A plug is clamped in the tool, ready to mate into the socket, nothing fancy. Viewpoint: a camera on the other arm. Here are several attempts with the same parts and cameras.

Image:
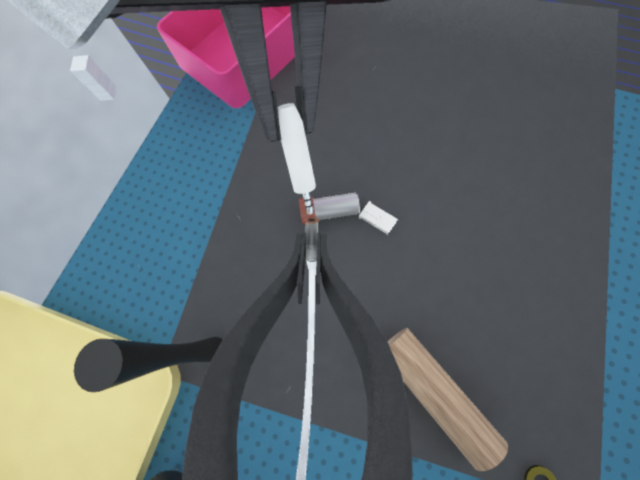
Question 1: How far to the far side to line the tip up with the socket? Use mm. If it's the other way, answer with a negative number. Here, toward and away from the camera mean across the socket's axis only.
4
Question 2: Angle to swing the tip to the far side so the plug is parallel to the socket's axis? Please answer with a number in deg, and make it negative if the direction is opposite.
-7
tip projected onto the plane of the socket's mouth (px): (310, 223)

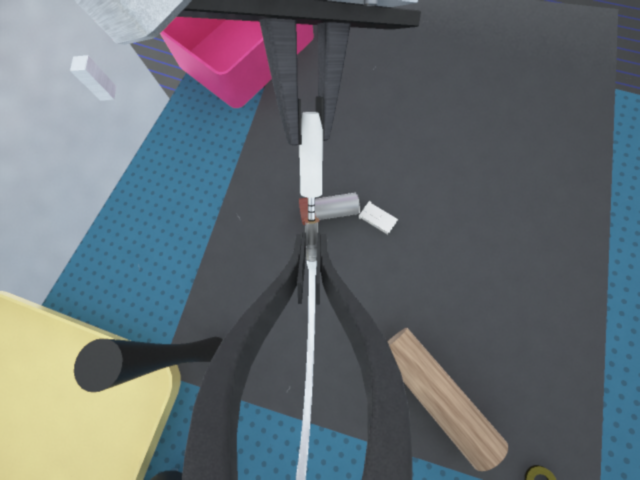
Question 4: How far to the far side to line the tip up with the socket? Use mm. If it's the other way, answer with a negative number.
0
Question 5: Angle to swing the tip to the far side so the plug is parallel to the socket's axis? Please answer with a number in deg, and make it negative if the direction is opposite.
0
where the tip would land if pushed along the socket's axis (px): (311, 220)

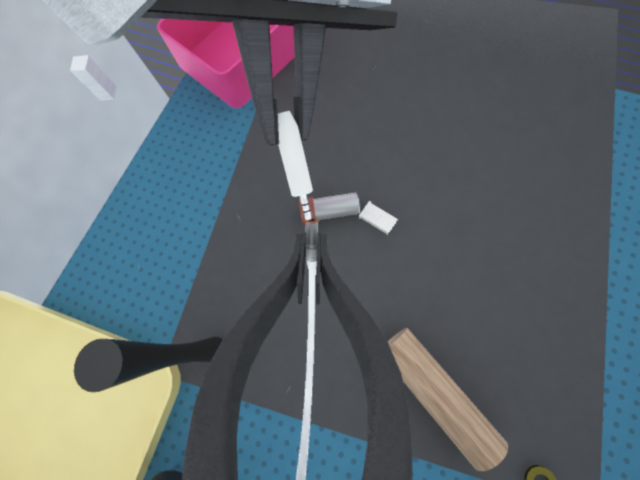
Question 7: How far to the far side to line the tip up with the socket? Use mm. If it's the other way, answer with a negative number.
3
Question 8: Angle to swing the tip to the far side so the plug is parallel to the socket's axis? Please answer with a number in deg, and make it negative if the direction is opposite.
7
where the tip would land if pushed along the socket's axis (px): (308, 222)
